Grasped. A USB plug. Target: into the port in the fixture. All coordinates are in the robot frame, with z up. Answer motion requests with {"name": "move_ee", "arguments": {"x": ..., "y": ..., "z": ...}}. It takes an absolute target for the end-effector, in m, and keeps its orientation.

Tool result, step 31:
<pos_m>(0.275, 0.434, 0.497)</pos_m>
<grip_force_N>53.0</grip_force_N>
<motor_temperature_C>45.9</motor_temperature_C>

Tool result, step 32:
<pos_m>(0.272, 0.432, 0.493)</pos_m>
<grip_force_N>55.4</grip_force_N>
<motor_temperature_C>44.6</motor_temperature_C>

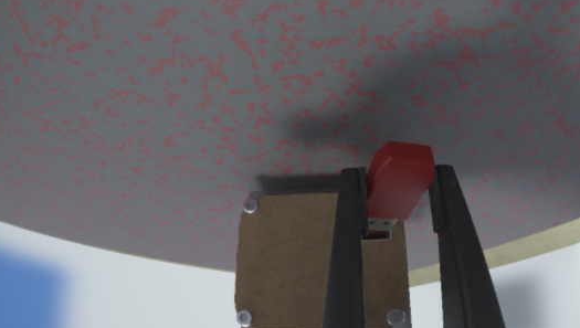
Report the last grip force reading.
55.4 N
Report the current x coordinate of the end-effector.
0.272 m
